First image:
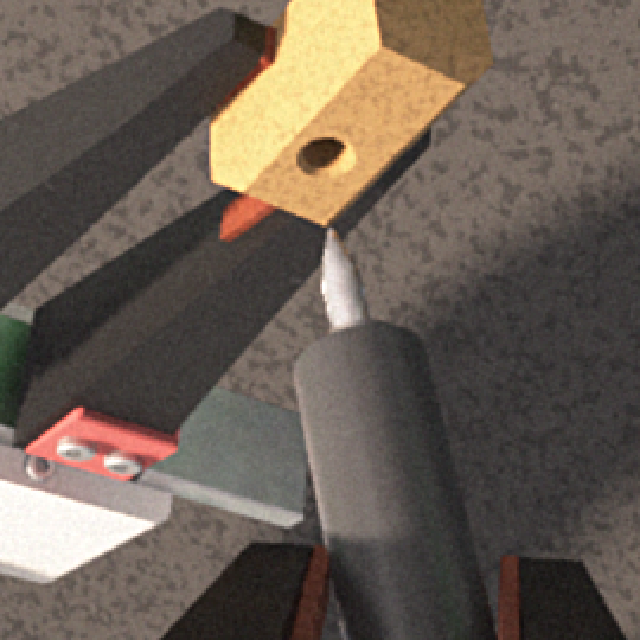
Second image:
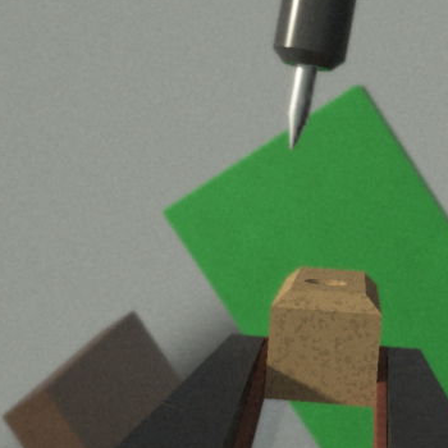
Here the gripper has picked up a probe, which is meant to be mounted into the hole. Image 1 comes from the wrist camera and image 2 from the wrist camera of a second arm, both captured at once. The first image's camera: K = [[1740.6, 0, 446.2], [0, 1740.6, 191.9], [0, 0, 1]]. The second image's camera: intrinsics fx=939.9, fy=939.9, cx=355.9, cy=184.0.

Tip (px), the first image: (330, 229)
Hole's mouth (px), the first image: (326, 158)
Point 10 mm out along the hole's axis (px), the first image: (332, 226)
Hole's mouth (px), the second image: (325, 282)
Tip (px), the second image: (292, 149)
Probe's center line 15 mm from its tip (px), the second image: (308, 60)
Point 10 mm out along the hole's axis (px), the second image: (330, 218)
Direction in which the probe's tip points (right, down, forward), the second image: [-0.18, 0.98, 0.00]
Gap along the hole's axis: 20.4 mm
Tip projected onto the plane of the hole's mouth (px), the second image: (283, 271)
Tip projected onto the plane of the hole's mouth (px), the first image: (317, 82)
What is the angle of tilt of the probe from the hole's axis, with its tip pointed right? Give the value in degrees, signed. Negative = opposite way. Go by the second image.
-6
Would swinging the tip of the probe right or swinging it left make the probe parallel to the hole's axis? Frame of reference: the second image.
Right
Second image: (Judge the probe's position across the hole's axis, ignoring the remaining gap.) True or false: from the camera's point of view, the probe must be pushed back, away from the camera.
False
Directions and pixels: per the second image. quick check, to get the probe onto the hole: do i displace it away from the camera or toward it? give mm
toward the camera, 9.5 mm
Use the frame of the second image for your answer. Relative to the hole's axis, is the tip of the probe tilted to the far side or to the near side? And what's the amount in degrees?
2° to the near side
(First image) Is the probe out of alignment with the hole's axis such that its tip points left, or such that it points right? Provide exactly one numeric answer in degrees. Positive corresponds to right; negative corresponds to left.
-6
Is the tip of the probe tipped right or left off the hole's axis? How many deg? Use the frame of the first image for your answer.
6° left
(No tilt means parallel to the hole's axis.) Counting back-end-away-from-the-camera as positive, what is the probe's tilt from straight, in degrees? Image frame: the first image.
2 degrees
